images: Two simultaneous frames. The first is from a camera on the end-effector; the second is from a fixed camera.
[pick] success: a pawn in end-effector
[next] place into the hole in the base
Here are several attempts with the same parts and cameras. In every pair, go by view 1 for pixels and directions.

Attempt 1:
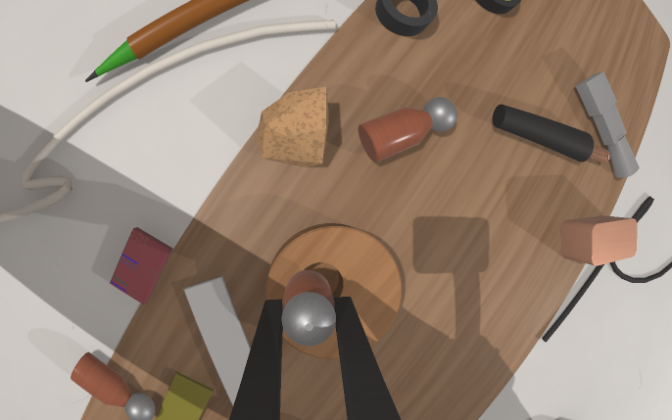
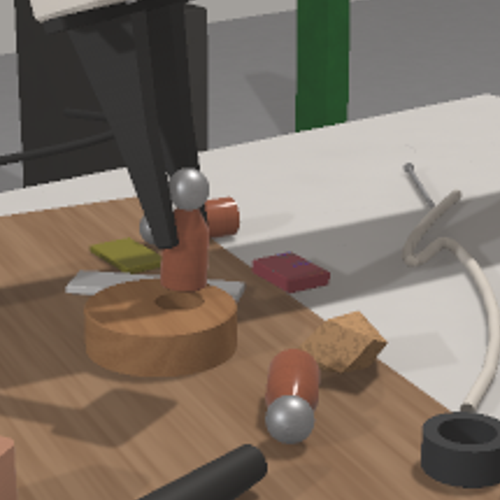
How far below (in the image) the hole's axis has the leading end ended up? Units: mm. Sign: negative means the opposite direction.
1.9

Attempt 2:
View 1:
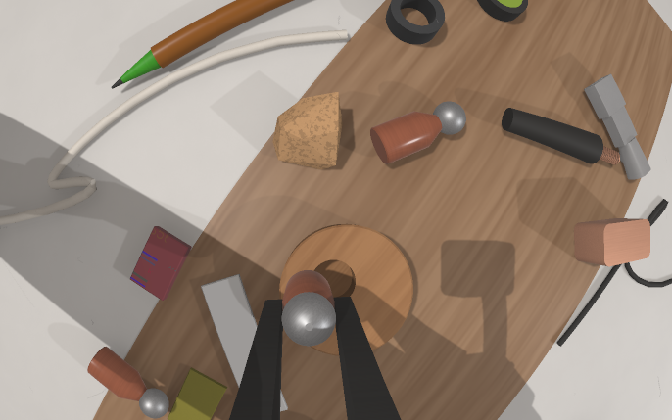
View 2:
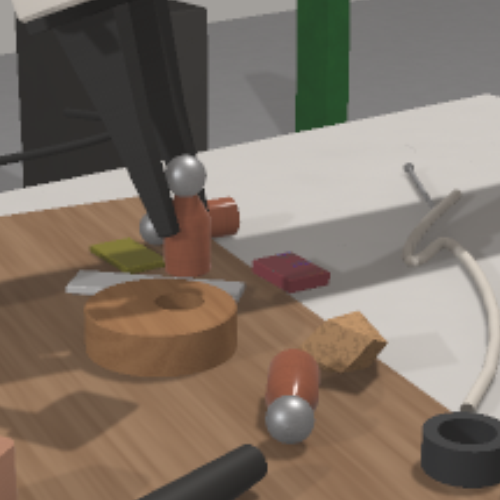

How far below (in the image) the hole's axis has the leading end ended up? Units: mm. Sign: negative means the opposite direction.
2.8

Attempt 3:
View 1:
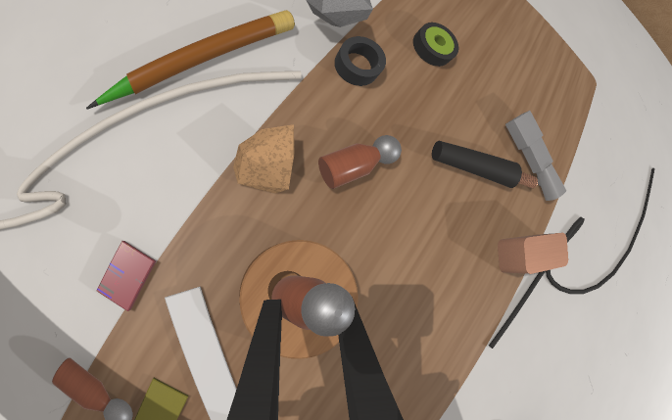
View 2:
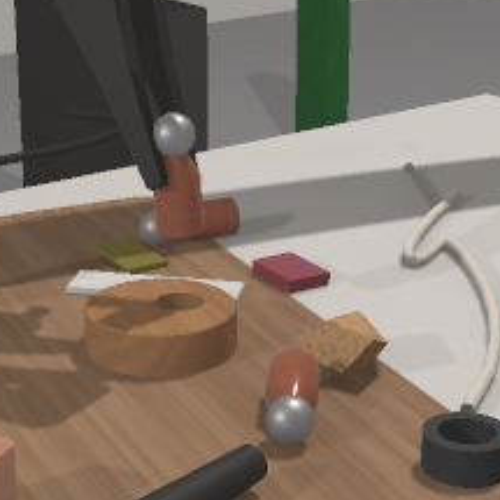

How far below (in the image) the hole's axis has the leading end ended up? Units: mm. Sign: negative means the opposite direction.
0.3

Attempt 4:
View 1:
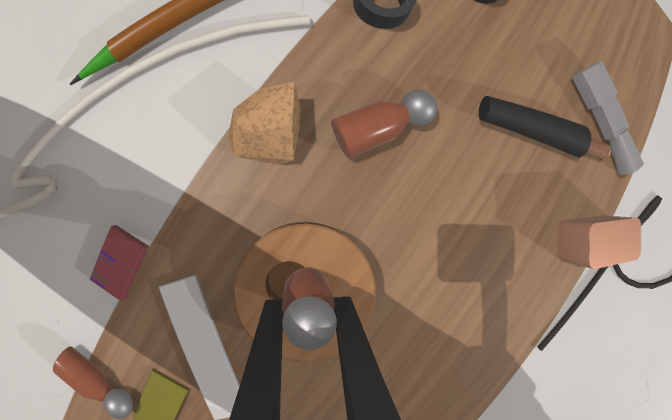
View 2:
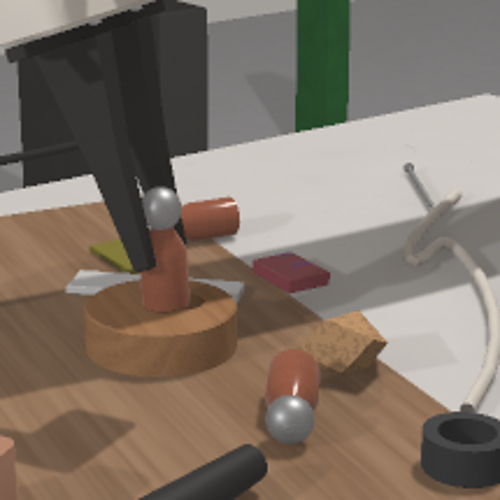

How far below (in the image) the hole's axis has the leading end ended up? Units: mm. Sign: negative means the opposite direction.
1.9

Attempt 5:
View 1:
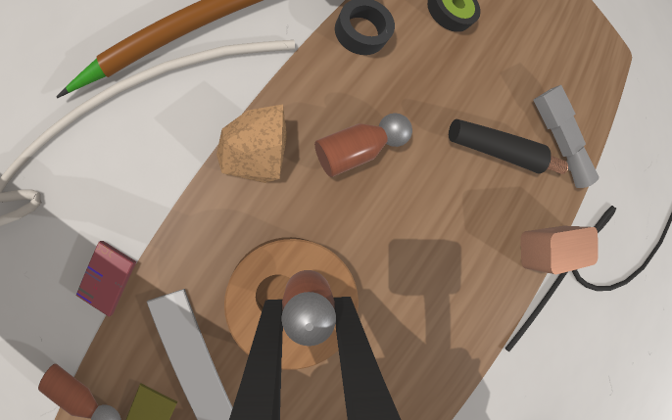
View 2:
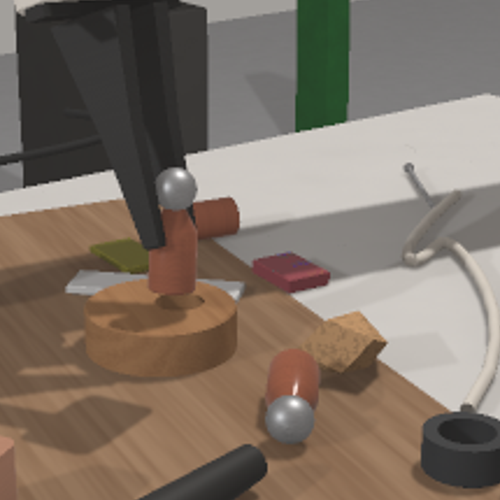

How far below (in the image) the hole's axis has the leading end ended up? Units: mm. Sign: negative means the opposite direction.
-4.1

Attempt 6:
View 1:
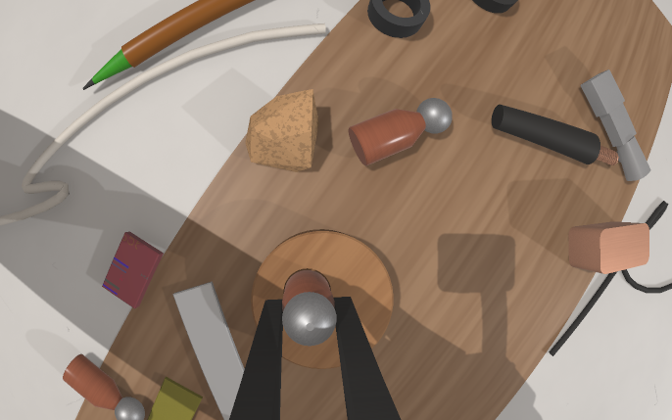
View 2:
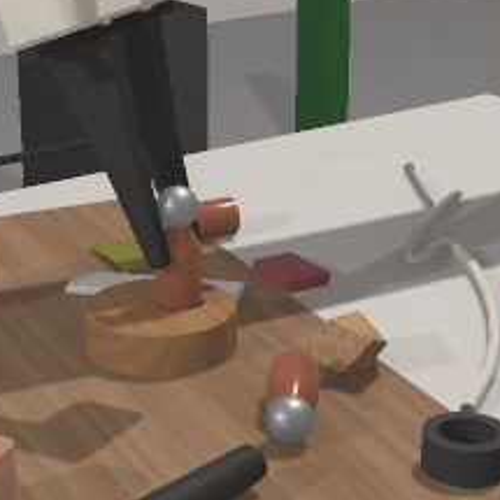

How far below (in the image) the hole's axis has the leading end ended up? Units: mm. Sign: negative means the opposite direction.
0.1
